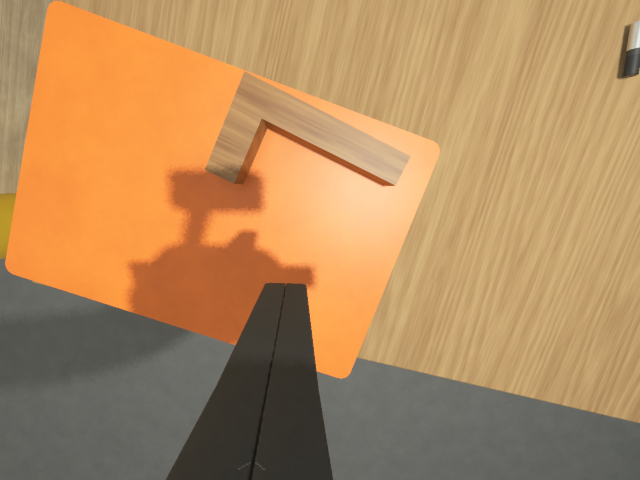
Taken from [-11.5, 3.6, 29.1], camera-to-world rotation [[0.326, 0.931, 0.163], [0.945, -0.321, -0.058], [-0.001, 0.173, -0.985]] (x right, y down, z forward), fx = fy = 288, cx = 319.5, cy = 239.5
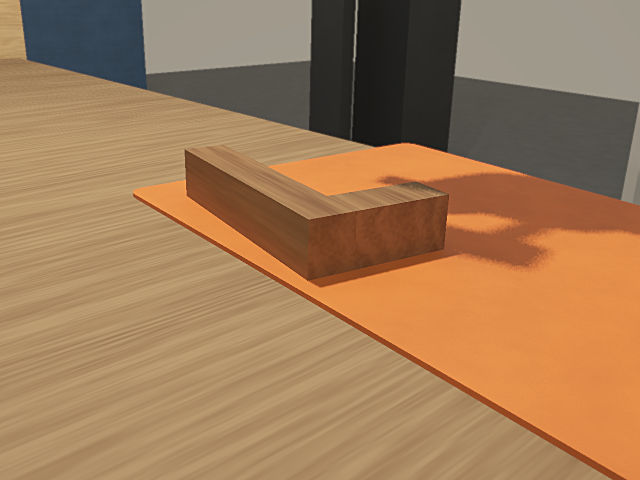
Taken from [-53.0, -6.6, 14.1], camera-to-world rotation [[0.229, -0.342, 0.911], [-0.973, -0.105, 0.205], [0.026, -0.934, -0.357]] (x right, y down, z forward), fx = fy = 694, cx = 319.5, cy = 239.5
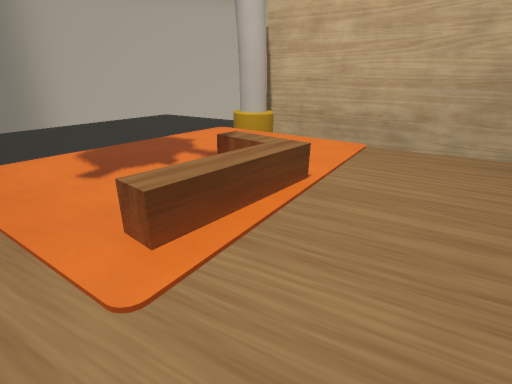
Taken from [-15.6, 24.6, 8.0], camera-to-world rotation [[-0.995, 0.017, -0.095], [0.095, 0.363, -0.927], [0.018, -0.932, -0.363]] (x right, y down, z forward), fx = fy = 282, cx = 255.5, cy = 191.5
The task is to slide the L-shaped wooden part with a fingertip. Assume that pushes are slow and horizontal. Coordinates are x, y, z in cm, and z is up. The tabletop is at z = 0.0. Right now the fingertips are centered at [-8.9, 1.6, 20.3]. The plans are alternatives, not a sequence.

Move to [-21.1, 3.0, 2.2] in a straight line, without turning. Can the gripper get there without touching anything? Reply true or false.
false

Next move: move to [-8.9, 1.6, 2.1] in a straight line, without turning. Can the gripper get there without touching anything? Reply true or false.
true

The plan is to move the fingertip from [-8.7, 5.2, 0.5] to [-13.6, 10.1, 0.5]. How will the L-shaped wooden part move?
It slides, and turns counterclockwise by about 15° (seen from above).

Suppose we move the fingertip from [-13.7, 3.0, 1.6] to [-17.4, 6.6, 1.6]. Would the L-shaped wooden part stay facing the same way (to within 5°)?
No.

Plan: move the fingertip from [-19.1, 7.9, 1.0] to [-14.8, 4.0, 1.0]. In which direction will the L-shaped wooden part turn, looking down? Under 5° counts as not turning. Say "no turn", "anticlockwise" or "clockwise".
clockwise

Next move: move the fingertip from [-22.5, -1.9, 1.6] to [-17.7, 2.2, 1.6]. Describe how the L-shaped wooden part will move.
It slides along with almost no turn.

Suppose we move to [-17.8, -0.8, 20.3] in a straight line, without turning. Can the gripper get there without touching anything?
Yes.

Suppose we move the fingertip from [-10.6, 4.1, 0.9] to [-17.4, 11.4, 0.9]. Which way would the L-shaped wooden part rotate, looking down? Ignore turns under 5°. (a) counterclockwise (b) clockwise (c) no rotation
a

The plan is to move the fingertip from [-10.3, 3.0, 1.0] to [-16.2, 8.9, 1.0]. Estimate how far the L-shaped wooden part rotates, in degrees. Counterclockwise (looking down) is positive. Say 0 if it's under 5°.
25

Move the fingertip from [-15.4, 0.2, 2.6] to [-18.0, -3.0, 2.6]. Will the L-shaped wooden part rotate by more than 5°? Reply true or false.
true

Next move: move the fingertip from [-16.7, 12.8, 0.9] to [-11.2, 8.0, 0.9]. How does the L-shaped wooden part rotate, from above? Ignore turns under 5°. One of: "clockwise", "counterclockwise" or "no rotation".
clockwise

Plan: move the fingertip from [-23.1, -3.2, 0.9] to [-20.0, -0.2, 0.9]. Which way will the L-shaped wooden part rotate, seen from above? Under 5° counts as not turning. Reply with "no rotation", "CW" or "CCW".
no rotation

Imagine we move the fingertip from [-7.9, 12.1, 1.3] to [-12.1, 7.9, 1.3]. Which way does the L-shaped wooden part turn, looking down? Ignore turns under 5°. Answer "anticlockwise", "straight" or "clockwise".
straight
